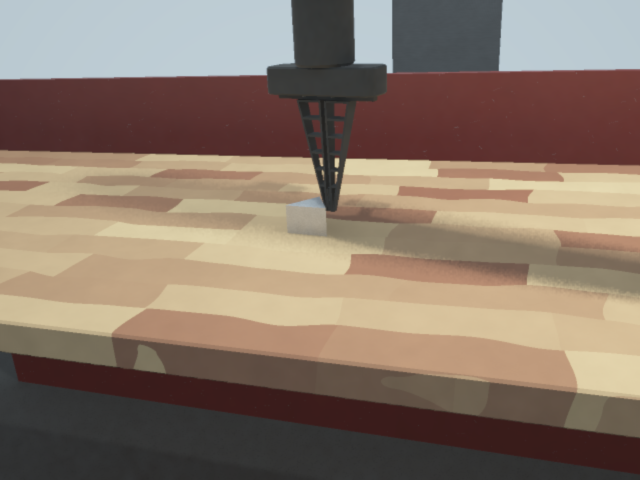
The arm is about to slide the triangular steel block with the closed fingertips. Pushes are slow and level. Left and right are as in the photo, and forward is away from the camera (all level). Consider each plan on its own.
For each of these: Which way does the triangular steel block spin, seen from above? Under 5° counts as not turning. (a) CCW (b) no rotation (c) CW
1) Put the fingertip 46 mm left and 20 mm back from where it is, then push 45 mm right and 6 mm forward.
c
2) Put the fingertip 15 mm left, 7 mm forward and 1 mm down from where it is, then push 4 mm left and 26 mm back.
c
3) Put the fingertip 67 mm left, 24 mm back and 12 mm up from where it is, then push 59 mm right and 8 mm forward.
c
